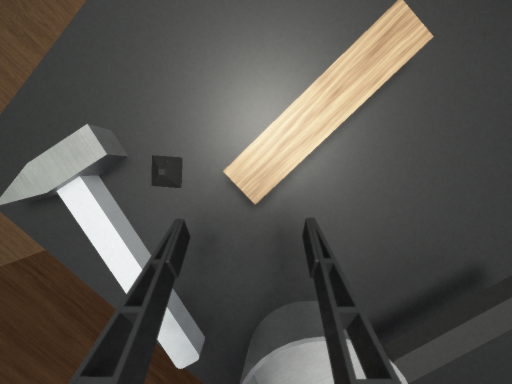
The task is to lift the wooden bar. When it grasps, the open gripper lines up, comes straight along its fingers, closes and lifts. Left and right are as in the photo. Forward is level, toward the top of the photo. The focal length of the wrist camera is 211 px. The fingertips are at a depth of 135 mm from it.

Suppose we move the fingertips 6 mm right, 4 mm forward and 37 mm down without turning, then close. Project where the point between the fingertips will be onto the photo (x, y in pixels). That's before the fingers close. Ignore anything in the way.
[255, 211]

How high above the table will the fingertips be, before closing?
29 mm

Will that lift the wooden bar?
No.

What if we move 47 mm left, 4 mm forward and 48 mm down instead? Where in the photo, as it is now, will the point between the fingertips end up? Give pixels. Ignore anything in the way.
[195, 207]

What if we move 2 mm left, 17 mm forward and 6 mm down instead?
[242, 199]

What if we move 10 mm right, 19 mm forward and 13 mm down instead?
[261, 196]
